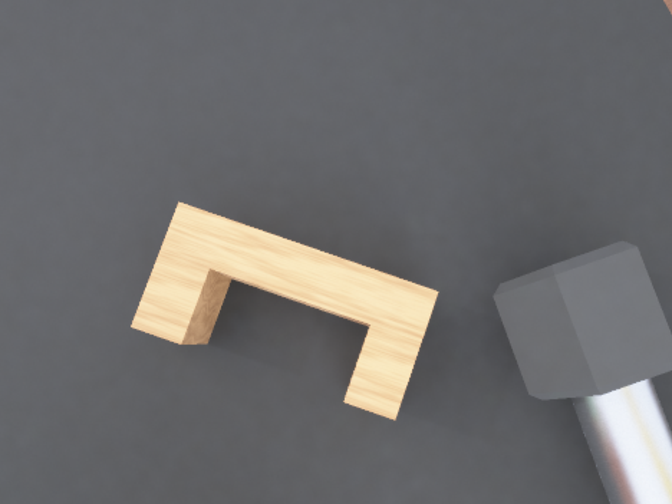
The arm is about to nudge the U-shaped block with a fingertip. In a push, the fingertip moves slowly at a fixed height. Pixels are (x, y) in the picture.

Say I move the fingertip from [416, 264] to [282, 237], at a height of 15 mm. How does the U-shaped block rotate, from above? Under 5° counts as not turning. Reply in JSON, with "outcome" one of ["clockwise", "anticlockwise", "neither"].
{"outcome": "neither"}
